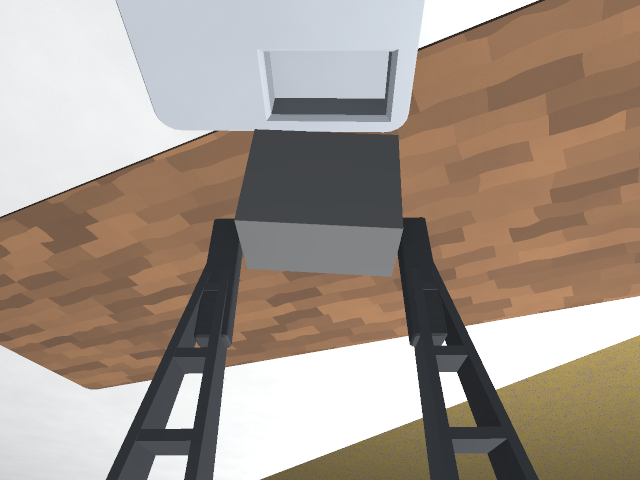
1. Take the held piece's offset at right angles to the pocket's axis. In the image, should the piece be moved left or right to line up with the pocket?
Left

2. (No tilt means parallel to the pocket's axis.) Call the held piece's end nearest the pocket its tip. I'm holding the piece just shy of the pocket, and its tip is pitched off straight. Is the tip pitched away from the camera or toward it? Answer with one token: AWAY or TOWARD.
TOWARD

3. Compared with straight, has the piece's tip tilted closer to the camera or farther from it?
Closer to the camera.

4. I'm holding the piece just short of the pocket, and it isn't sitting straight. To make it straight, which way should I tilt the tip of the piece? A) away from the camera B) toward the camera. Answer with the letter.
A

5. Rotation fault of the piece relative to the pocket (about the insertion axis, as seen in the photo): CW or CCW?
CW

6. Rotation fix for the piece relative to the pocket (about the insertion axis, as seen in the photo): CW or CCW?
CCW

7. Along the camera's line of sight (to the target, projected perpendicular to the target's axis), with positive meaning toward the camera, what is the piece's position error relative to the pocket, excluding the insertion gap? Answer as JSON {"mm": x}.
{"mm": -5.5}

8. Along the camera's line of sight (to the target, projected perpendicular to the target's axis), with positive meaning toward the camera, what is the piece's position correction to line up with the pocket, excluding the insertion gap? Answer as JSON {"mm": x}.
{"mm": 5.5}
